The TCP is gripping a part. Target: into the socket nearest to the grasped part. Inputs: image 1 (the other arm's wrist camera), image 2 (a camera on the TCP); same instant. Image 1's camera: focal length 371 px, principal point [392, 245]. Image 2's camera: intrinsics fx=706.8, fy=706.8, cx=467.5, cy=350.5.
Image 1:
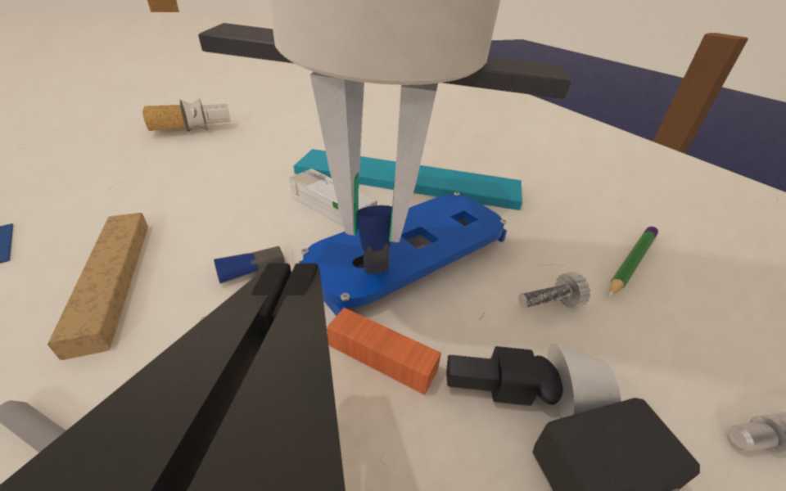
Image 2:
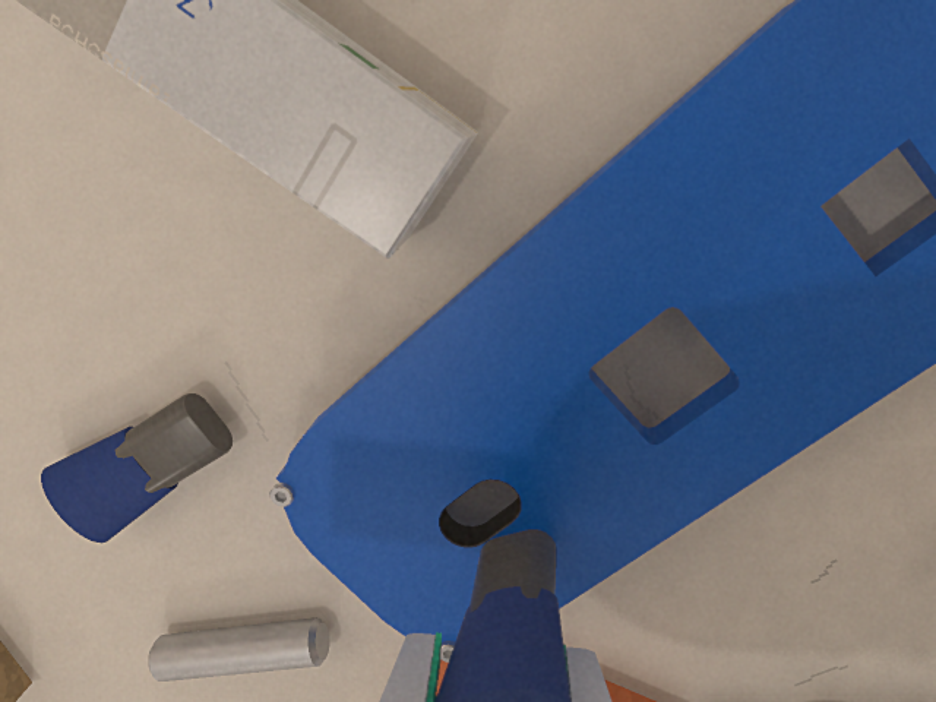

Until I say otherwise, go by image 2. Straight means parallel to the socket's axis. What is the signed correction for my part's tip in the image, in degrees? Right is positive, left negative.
-1.7°
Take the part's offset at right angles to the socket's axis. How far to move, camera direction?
6.2 mm toward the camera.
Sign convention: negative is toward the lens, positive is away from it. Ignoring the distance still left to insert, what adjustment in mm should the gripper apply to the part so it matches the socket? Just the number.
-6.2
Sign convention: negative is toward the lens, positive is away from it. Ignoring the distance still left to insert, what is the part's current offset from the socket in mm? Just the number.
6.2
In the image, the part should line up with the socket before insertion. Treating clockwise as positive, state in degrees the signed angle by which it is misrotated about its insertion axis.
+21.7°
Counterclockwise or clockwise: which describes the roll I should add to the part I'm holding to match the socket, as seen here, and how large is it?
Counterclockwise, 21.7°.
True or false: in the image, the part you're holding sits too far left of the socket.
False
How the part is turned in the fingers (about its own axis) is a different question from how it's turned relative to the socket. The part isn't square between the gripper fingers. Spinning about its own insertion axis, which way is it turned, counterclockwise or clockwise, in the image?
counterclockwise
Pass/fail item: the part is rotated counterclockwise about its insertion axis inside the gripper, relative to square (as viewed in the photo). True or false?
True
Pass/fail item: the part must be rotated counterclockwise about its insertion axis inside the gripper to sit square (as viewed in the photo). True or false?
False
